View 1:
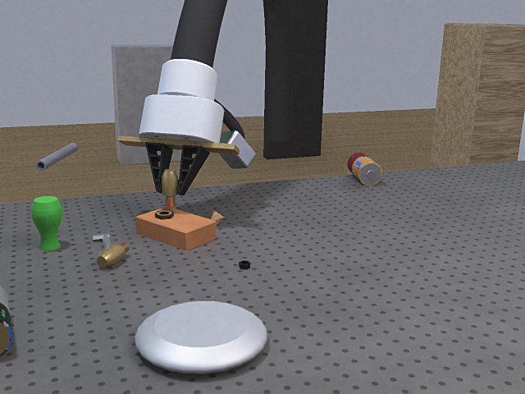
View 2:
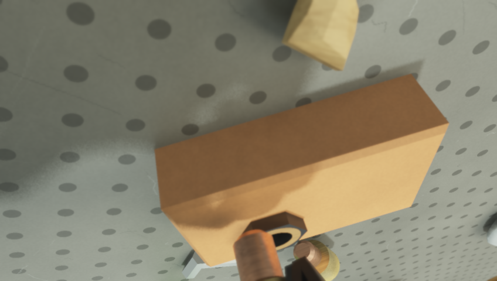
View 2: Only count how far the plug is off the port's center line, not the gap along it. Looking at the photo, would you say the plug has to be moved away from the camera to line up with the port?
Yes

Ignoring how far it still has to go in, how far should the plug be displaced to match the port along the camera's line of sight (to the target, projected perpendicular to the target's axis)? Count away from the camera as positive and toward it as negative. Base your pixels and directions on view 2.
+14.1 mm

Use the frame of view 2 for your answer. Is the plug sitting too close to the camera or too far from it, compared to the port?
Too close

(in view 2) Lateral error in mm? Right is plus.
-5.9 mm

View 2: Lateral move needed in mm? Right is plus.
5.9 mm
